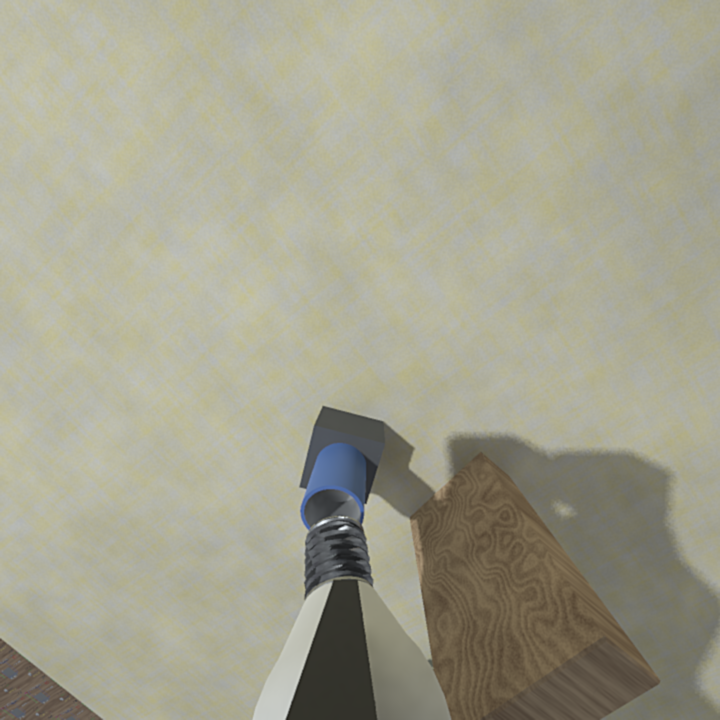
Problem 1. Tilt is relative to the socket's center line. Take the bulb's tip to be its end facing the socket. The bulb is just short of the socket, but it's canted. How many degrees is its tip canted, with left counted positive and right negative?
+13°
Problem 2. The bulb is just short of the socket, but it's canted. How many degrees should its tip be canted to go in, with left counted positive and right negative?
-13°
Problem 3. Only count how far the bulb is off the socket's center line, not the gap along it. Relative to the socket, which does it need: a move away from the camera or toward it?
away
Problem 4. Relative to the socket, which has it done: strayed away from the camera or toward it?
toward
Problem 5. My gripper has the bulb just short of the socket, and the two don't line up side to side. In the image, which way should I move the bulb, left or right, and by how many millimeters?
Left, 2.1 mm
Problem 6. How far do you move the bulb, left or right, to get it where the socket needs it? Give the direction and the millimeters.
2.1 mm left
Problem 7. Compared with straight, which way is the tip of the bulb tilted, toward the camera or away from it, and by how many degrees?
Toward the camera, 8°
